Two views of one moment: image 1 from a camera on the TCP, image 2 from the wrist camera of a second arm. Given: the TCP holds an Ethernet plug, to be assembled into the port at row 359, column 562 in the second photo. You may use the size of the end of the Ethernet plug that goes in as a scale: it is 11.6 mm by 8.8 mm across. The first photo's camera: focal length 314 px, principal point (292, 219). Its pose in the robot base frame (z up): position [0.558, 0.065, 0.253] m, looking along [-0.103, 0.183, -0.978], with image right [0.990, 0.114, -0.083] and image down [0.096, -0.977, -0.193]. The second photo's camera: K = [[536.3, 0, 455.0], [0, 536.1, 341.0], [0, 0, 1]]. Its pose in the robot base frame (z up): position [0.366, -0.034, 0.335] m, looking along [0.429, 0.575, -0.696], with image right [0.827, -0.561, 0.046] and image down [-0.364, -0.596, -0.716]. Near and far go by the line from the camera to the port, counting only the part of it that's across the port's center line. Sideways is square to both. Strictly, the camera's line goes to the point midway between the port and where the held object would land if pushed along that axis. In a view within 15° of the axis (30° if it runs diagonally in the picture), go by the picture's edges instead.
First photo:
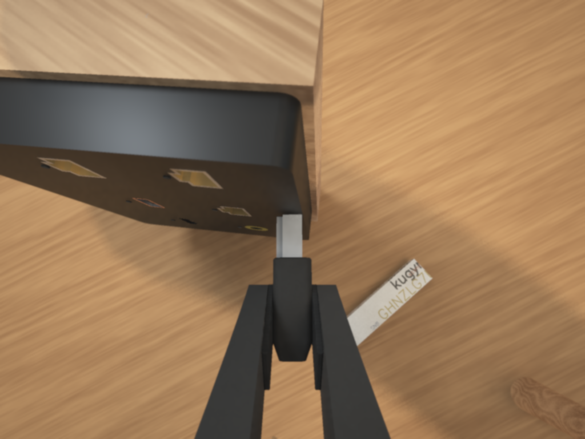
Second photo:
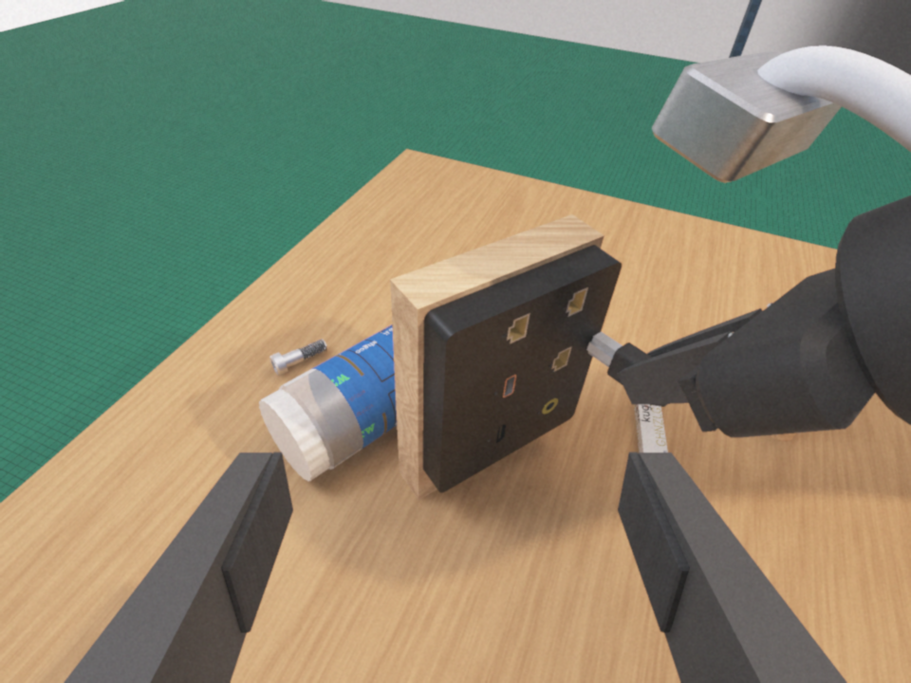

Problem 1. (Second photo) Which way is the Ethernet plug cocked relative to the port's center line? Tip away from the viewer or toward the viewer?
toward
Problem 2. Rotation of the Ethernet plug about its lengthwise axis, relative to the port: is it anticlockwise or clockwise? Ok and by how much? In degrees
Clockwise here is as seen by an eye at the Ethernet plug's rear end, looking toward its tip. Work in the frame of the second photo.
clockwise, 5°
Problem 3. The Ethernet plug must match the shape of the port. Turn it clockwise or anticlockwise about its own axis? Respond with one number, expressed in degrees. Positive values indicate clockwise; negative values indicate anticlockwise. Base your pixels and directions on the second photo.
-5
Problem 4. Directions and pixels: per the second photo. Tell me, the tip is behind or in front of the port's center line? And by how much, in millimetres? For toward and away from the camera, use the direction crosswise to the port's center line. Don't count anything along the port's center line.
behind, 12.6 mm
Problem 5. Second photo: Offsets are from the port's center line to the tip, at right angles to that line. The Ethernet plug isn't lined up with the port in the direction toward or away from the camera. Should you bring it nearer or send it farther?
Nearer
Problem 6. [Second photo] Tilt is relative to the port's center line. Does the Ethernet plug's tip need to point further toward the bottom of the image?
No
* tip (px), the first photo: (292, 217)
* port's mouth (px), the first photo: (236, 211)
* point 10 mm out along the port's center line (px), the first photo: (232, 237)
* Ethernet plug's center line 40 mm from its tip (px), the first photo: (292, 334)
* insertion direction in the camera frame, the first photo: [0.11, -0.98, 0.18]
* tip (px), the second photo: (594, 342)
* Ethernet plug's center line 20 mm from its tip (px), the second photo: (625, 363)
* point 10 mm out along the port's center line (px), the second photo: (576, 371)
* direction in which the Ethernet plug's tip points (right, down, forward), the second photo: [-0.65, -0.54, 0.53]
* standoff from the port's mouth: 0.6 mm
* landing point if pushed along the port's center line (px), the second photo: (593, 341)
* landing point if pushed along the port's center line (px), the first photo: (292, 215)
